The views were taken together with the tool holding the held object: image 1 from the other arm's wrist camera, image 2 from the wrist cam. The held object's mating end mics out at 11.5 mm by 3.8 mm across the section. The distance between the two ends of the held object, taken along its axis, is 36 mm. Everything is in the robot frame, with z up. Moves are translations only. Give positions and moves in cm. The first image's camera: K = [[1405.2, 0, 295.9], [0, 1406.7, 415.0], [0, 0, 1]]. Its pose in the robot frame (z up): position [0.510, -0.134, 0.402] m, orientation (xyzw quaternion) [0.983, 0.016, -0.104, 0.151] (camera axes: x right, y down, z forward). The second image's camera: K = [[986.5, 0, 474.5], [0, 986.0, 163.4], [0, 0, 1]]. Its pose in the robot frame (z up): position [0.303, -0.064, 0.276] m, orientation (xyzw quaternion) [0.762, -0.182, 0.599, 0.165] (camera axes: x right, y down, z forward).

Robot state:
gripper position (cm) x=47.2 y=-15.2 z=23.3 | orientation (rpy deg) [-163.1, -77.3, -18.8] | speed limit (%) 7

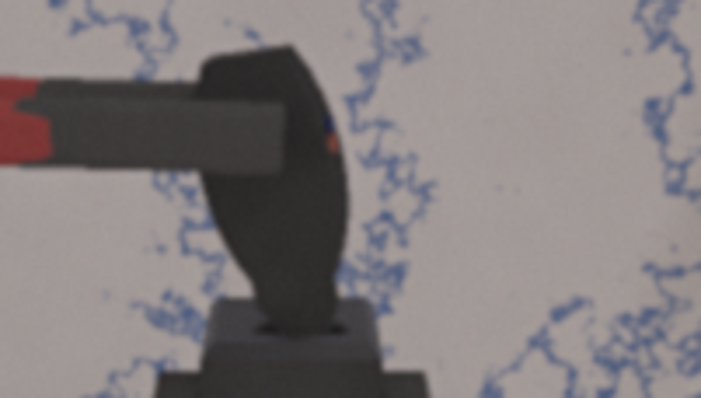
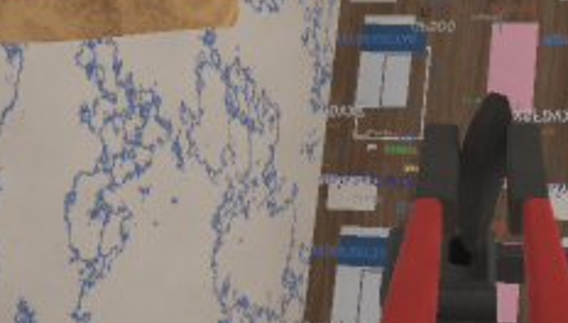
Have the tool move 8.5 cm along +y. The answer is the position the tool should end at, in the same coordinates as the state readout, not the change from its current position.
x=47.2 y=-6.7 z=23.3
